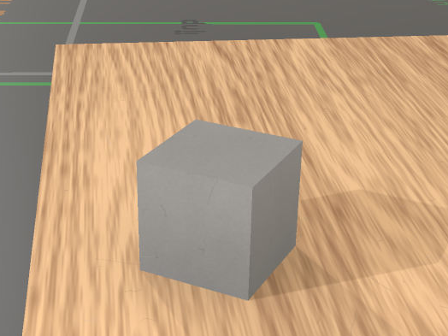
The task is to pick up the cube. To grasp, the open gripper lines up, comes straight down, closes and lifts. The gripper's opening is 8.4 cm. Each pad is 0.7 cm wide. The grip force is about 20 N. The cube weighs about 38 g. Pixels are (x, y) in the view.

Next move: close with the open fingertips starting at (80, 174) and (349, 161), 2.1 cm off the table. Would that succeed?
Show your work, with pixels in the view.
Way in: clear.
The fingers overlap it by 1.4 cm from their tips.
They only catch its edge, so the first finger pushes it aside.
Answer: No.
